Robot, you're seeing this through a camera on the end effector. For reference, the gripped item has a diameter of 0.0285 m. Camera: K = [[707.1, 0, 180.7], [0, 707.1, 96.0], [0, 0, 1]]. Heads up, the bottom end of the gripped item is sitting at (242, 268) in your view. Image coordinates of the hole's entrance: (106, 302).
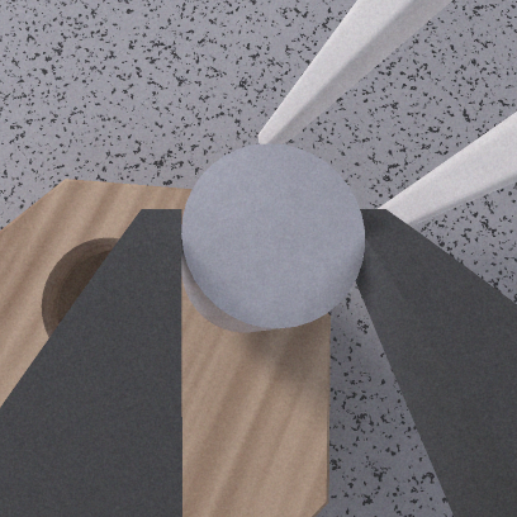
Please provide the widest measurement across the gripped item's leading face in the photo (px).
126
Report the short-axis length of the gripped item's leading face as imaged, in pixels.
121
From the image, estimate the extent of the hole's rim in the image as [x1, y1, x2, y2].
[42, 237, 170, 371]
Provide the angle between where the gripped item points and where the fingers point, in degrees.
34
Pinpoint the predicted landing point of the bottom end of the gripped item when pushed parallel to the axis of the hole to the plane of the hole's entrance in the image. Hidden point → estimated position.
(238, 272)
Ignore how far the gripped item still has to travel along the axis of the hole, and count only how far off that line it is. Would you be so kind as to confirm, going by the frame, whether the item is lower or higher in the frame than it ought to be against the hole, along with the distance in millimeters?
Higher, 7.2 mm
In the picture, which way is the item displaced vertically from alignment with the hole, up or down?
Up
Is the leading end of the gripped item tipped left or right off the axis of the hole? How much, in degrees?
1° right
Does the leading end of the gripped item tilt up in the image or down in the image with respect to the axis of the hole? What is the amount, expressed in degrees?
0°
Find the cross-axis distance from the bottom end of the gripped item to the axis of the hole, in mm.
33.0
